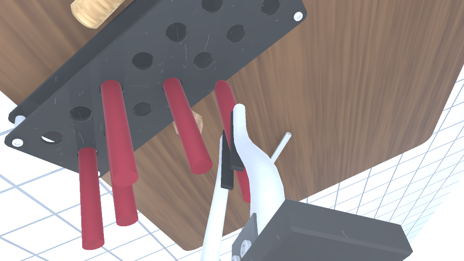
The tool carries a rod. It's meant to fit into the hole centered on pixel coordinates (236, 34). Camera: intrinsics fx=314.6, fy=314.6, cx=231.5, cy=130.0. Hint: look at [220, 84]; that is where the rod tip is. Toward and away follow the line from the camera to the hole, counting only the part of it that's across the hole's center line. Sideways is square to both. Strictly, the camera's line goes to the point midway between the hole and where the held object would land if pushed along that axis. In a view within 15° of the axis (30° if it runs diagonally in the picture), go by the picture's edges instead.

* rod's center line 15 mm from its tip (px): [225, 99]
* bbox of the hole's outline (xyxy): [226, 24, 245, 43]
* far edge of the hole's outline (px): [240, 41]
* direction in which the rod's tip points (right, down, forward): [-0.20, -0.68, 0.71]
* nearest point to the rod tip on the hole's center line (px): [239, 39]
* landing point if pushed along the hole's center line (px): [218, 78]
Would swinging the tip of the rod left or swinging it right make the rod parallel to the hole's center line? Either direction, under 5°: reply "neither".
left
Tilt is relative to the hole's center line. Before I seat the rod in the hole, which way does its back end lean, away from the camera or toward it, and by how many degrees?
Toward the camera, by 7.0 degrees.
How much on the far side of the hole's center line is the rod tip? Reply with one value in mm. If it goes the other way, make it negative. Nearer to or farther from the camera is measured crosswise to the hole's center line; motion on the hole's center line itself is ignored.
19.7
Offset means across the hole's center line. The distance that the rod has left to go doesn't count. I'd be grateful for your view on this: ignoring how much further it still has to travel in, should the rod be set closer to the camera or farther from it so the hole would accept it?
closer
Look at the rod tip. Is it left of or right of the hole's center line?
left
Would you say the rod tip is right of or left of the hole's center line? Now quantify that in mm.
21.7 mm left
